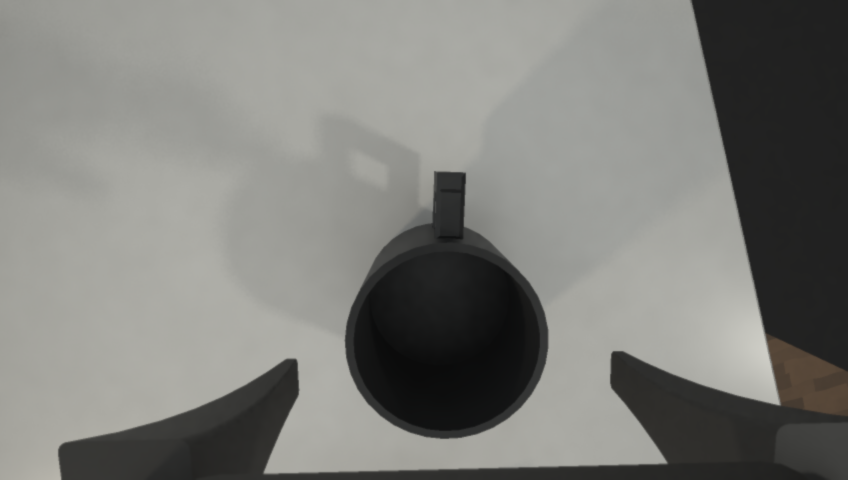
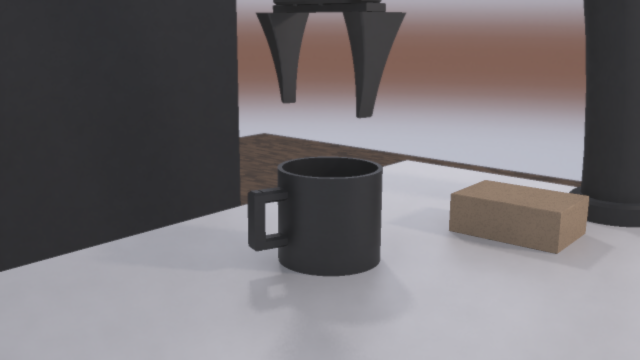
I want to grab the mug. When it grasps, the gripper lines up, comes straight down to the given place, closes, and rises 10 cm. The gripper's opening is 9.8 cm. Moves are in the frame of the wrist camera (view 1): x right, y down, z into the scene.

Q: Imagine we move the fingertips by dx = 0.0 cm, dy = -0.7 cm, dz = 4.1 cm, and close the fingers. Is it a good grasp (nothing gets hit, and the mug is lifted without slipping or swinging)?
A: No.

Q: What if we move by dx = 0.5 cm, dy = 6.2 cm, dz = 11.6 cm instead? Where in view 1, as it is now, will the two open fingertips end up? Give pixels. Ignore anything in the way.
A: [360, 432] and [541, 428]

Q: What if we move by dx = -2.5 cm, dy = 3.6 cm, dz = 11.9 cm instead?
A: [308, 381] and [485, 377]
